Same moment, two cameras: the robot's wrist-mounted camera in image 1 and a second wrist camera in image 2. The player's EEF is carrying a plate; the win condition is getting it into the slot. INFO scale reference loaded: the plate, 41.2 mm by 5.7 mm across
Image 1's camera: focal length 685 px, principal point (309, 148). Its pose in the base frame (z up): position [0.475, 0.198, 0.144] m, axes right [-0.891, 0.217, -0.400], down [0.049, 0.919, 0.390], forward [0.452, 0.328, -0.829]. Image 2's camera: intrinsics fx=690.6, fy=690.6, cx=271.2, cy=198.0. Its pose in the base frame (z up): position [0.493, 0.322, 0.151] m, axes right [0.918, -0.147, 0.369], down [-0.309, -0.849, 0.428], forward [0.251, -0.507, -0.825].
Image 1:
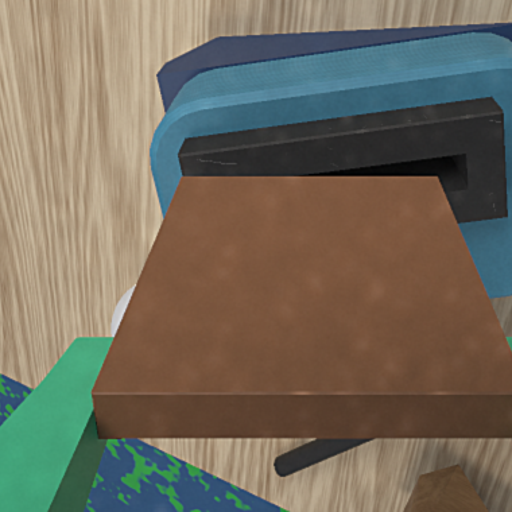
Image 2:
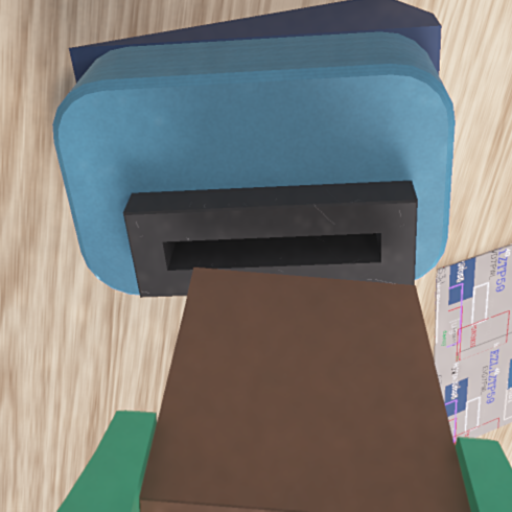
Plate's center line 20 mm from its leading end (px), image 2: (303, 362)
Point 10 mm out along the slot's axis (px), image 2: (270, 282)
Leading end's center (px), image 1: (309, 192)
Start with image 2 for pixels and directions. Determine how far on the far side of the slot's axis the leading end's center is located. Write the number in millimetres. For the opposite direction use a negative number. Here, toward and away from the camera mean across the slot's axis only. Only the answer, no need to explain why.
3
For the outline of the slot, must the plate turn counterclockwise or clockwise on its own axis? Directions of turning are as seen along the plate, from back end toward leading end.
Counterclockwise
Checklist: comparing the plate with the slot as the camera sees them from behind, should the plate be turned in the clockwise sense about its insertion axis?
No
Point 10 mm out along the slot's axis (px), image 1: (348, 213)
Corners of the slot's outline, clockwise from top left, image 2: (162, 241), (381, 232), (381, 262), (167, 270)
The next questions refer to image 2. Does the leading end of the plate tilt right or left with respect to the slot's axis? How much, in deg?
0 degrees
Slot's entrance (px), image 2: (272, 252)
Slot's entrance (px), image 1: (345, 187)
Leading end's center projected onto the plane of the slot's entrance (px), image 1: (309, 173)
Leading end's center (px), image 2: (303, 288)
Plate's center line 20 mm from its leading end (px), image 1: (309, 255)
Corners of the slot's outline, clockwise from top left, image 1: (222, 185), (466, 153), (468, 189), (230, 220)
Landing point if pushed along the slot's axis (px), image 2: (303, 265)
